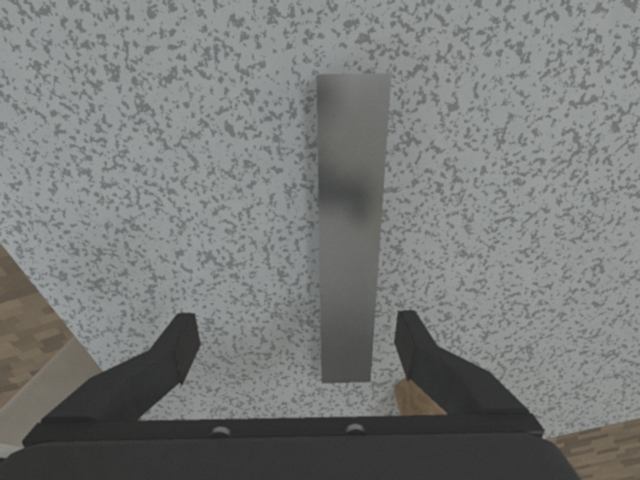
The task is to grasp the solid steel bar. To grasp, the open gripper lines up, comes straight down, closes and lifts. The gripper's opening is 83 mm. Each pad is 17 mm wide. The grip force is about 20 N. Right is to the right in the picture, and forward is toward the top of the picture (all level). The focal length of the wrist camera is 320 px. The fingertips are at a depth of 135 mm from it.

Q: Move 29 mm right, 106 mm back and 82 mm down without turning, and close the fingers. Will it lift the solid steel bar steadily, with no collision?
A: No

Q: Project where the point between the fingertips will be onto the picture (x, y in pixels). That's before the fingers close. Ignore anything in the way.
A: [342, 367]

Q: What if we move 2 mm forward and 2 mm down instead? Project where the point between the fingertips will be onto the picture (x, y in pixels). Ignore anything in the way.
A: [297, 322]

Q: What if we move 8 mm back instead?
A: [298, 343]

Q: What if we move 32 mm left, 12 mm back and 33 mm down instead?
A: [239, 306]

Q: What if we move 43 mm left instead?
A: [195, 329]

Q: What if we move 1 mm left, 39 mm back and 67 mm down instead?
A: [301, 309]

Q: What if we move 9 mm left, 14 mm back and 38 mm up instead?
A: [267, 436]

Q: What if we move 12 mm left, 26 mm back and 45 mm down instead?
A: [281, 313]

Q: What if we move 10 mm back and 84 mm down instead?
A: [303, 258]
